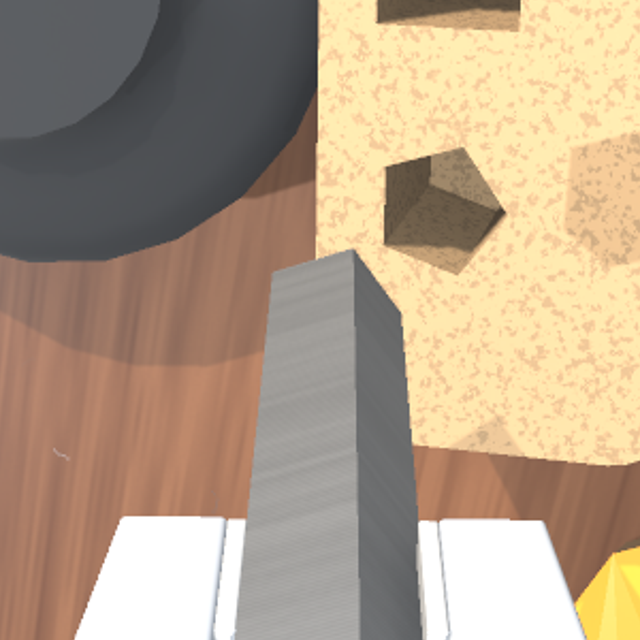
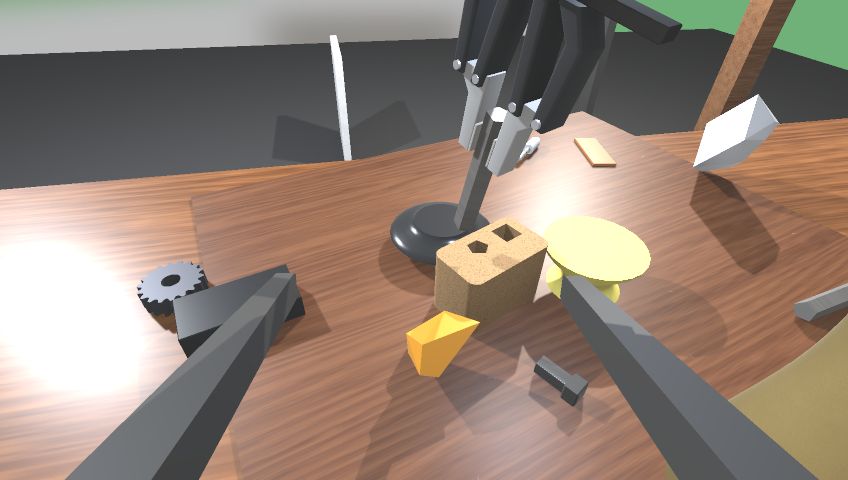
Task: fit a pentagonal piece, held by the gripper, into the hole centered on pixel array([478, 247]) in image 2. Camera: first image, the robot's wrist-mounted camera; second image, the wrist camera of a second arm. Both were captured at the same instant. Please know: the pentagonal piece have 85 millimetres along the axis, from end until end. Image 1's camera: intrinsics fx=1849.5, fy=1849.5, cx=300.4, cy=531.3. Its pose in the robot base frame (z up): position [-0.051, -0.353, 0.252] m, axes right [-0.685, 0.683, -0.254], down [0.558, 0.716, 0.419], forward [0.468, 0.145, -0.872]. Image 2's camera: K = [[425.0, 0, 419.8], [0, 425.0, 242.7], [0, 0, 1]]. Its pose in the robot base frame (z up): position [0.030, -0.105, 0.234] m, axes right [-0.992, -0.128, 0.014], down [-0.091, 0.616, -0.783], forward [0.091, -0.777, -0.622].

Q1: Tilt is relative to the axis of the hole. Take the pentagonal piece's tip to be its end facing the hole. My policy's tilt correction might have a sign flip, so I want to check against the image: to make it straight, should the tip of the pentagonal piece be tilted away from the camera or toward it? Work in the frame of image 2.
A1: The tip should be tilted toward the camera.
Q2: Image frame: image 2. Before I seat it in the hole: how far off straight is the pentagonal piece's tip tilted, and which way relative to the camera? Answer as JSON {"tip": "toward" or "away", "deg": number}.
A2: {"tip": "away", "deg": 10.1}
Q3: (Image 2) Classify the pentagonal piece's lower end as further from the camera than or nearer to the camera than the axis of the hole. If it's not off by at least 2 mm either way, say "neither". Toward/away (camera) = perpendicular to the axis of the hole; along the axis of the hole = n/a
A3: neither
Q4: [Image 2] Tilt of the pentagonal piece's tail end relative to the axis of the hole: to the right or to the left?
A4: right
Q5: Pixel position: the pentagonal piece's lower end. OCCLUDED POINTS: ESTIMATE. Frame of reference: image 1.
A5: (330, 312)
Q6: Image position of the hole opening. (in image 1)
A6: (439, 210)
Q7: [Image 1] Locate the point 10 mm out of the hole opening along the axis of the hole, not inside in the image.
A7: (422, 235)
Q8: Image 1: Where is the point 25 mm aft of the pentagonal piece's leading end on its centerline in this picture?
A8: (328, 402)
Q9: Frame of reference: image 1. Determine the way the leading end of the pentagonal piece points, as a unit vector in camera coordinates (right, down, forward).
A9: [0.02, -0.45, 0.89]
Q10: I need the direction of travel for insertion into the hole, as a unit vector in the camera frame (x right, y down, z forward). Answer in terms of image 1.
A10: [0.25, -0.42, 0.87]
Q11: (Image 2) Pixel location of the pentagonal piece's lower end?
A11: (464, 224)
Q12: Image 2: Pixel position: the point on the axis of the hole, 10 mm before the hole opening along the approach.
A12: (479, 235)
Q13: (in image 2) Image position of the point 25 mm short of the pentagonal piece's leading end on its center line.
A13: (473, 197)
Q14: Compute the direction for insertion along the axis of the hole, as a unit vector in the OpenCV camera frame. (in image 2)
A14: [-0.01, 0.78, 0.62]
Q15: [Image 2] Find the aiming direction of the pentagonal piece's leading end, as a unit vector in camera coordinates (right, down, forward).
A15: [-0.14, 0.64, 0.76]
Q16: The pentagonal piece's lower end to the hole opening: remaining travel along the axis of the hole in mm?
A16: 18.0 mm
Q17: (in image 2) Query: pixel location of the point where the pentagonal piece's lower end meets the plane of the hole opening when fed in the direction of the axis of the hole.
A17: (462, 244)
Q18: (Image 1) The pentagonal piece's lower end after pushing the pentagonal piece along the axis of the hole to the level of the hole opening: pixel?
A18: (367, 264)
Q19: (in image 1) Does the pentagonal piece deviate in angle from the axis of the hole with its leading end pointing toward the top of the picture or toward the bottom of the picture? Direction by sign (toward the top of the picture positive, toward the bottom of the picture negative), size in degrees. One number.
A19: 1.1
